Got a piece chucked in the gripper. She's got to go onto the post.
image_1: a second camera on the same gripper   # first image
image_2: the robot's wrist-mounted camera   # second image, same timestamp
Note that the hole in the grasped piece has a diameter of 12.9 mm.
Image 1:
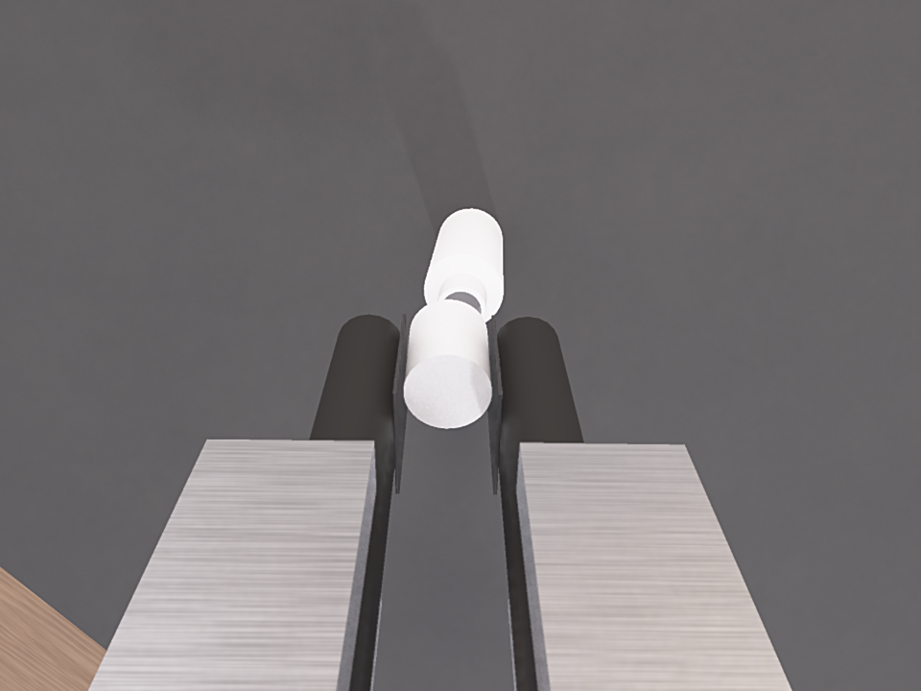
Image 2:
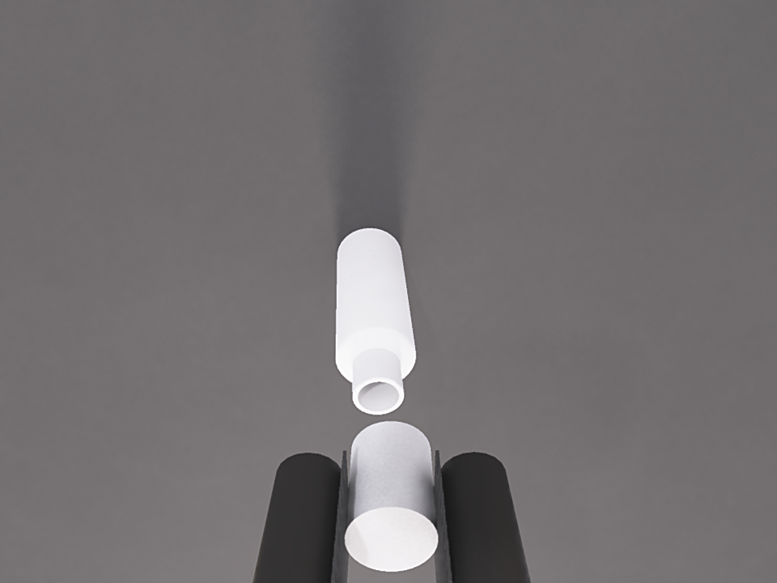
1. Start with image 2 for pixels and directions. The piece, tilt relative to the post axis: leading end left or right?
Right

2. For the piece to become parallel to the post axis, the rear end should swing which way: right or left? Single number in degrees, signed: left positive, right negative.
-3

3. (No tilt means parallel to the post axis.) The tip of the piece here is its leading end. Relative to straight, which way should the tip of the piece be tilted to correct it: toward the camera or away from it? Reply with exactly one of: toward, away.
toward

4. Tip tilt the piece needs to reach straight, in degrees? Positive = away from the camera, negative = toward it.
-7°

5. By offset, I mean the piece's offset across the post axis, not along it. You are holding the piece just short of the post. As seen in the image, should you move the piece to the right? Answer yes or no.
No

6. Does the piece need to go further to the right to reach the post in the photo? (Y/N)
N
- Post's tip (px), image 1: (461, 310)
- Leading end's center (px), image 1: (448, 333)
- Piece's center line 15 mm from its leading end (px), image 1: (448, 369)
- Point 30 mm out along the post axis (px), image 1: (454, 361)
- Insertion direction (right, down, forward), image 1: [0.05, -0.40, 0.92]
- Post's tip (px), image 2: (378, 396)
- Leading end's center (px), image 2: (391, 451)
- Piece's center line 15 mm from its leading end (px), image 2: (391, 503)
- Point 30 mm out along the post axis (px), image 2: (385, 502)
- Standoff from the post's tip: 16.4 mm
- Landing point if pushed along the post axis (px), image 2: (386, 398)
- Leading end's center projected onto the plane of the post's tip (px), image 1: (452, 308)

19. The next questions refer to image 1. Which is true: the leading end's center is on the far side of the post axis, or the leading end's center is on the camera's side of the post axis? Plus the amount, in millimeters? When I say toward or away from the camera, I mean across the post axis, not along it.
0.3 mm to the camera's side

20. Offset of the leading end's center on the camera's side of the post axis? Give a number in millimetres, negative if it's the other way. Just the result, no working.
+0.3
